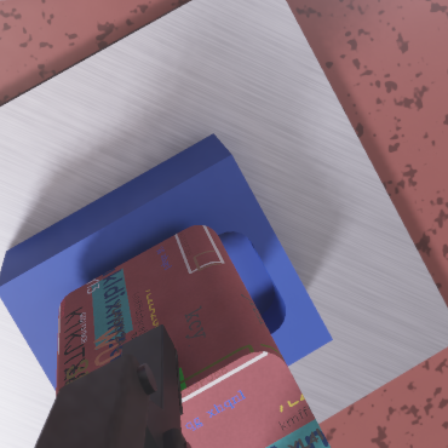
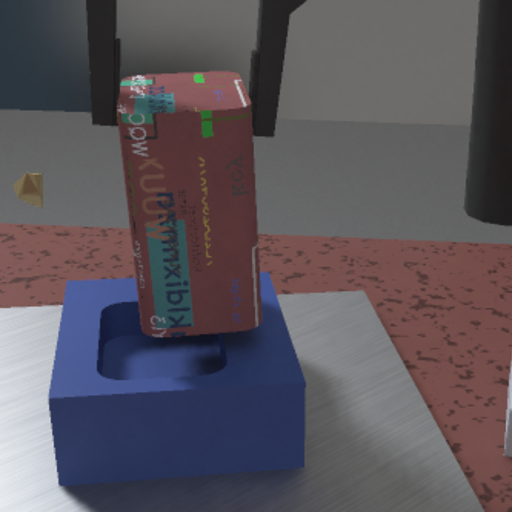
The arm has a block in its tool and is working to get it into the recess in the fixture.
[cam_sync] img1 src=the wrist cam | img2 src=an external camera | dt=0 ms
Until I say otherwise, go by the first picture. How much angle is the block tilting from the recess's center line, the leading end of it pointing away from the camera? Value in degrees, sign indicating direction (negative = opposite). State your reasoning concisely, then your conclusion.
If it were straight, the block would be seen about 28° from end-on
It's seen about 30° from end-on
Its back end leans 30 - 28 = 2° farther from the camera, so its leading end points closer to the camera
=> -2
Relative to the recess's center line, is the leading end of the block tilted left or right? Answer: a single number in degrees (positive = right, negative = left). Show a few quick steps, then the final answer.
Leading end at (156, 308)
50 mm back along its center line: (182, 414)
If it were straight, that would be at (179, 408)
The difference has a component of 1.4 px right
At about 3.98 px/mm, that's 1.4 / 3.98 = 0.4 mm
Its back end leans asin(0.4 / 50) = 0° that way
=> 0
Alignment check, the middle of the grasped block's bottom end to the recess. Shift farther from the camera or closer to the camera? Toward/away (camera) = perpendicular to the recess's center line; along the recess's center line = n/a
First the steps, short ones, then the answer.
The first picture: leading end at (156, 308), recess at (192, 315)
The second picture: leading end at (199, 298), recess at (160, 335)
Let g be the gap along the axis, d the offset away from the first picture's camera, and s the offset to the right in the first picture
s ≈ -10.9 mm
In the first picture it looks -5.7 mm out along the axis: 0.49 g + 0.87 d + 0.04 s = -5.7
In the second picture it looks 12.1 mm out along the axis: 0.9 g + 0.1 d - 0.41 s = 12.1
Solving: g = 9.8 mm, d = -11.5 mm
=> Farther
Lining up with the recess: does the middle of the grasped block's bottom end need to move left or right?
Right
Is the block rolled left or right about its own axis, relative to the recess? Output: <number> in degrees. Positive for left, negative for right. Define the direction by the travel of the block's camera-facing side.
-1
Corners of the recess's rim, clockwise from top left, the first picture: (87, 310), (240, 222), (294, 320), (144, 408)
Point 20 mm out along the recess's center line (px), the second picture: (157, 280)
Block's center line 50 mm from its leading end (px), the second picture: (187, 152)
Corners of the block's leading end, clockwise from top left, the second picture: (143, 270), (248, 263), (264, 329), (141, 339)
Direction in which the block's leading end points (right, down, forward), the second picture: [0.02, 0.89, 0.46]
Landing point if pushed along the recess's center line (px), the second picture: (200, 323)
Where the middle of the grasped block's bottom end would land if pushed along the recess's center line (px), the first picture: (153, 294)
